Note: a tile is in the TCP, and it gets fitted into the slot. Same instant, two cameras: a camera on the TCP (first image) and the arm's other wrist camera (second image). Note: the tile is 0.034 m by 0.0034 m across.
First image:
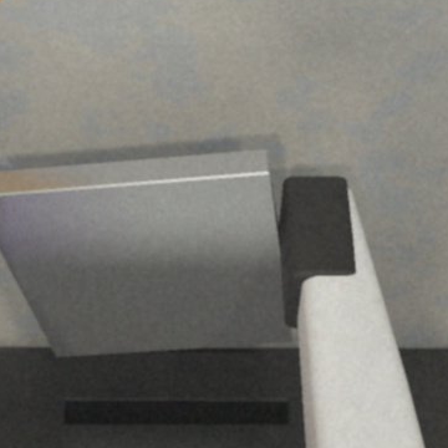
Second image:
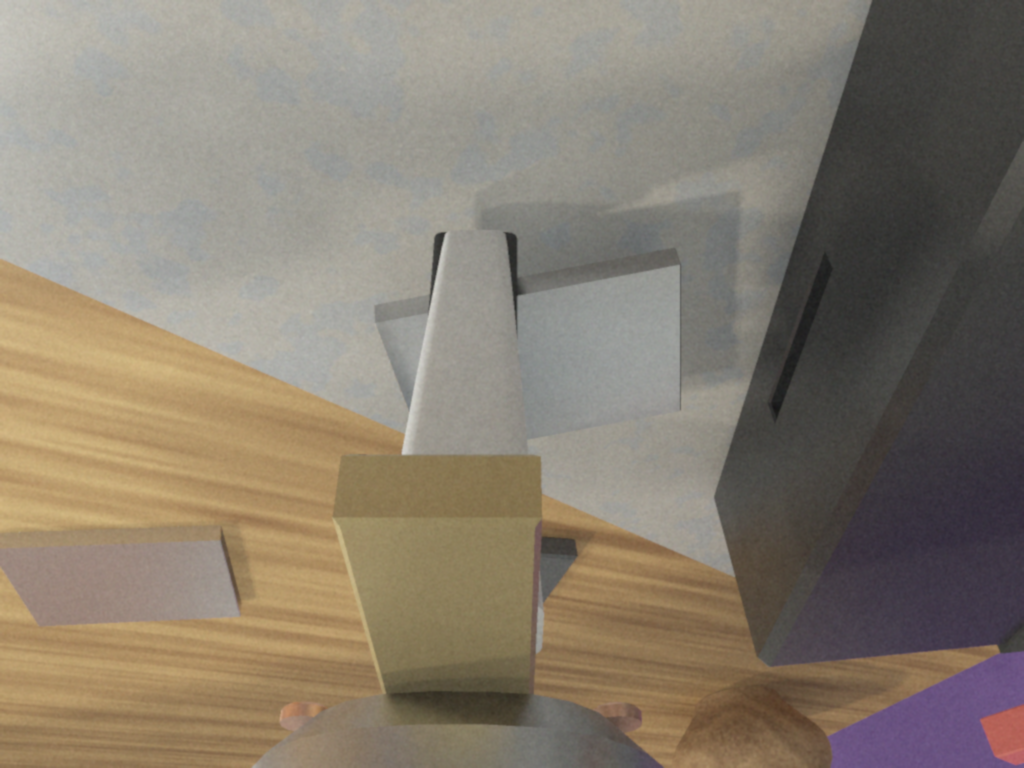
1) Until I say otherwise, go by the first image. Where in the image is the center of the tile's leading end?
(173, 339)
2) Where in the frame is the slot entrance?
(176, 411)
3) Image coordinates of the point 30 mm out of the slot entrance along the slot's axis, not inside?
(176, 316)
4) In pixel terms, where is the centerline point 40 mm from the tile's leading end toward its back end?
(122, 185)
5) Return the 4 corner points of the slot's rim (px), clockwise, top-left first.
(65, 399), (287, 400), (288, 422), (64, 422)
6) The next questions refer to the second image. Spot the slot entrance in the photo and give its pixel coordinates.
(796, 342)
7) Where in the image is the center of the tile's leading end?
(678, 336)
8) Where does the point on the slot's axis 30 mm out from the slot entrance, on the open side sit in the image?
(598, 357)
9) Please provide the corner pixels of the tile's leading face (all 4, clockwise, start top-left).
(675, 247), (681, 264), (681, 410), (676, 394)
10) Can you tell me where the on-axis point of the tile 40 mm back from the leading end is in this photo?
(418, 385)
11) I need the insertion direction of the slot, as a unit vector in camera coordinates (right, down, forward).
[0.99, -0.07, 0.07]
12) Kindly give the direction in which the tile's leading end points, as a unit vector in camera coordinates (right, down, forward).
[0.98, -0.19, -0.03]
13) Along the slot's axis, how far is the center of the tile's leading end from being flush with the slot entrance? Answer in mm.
17.2 mm
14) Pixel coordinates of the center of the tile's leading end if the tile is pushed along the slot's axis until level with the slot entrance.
(789, 328)
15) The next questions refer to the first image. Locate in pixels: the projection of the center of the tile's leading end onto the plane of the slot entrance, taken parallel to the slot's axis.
(173, 391)
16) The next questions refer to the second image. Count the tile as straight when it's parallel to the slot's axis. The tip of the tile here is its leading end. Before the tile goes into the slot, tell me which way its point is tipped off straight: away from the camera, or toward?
Toward
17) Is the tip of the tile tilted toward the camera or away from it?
toward
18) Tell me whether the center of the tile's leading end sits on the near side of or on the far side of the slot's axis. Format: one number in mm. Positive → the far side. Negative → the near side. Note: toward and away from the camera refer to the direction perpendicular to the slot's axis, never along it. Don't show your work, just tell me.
2.5
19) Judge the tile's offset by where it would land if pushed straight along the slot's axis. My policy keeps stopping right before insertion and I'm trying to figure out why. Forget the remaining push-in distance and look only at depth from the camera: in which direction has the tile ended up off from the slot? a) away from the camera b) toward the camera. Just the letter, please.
a
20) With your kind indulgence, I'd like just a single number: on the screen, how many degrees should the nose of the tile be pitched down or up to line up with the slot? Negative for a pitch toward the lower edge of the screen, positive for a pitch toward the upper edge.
-6.6°
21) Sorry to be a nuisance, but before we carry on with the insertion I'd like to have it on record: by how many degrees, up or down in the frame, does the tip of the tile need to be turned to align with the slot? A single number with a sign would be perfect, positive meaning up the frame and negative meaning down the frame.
-6.6°
